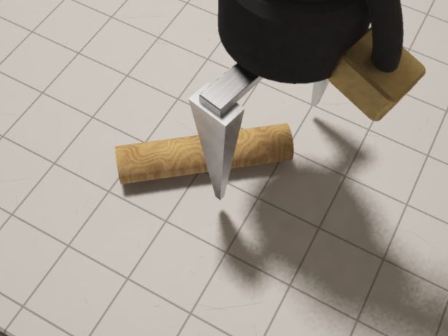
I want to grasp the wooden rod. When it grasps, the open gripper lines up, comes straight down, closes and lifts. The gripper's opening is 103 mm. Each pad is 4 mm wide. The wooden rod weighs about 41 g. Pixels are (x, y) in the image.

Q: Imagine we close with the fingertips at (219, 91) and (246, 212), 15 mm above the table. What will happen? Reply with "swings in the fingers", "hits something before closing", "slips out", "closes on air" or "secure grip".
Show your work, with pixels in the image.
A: Way in: clear.
The fingers overlap it by 12 mm from their tips.
Width at the pads: 25 mm
Once gripped, the pads press on it about 5° from head-on.
Weight: about 41 g
Center of mass: (204, 153), 20 mm horizontally from the middle of where it's gripped
The pads can hold that.
Answer: secure grip
